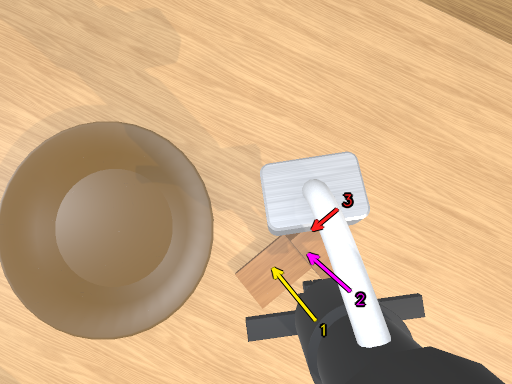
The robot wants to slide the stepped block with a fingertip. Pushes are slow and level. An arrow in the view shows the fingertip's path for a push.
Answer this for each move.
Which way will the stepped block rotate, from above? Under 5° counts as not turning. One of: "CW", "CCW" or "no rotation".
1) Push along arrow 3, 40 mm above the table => CCW
